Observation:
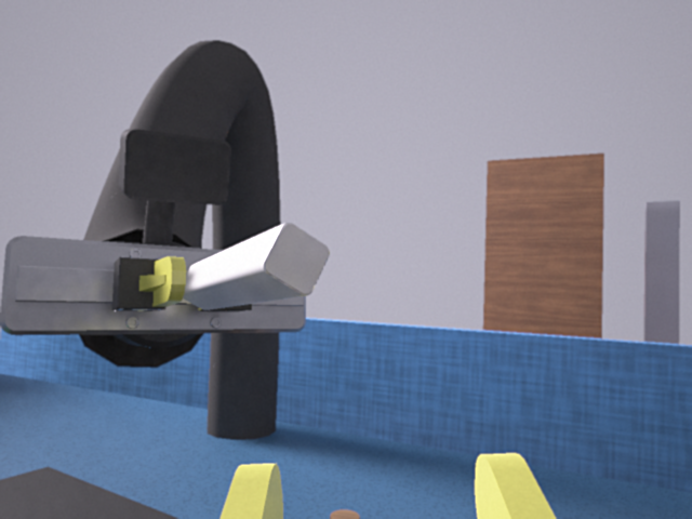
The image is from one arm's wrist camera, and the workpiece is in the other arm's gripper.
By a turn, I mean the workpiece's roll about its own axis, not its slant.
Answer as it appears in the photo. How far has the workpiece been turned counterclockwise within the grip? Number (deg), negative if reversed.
-27
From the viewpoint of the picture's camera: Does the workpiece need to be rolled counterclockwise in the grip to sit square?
Yes
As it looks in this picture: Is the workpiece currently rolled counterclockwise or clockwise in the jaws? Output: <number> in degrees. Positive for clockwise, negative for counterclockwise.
27
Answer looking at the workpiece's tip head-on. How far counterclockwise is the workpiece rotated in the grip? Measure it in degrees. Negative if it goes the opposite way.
-27
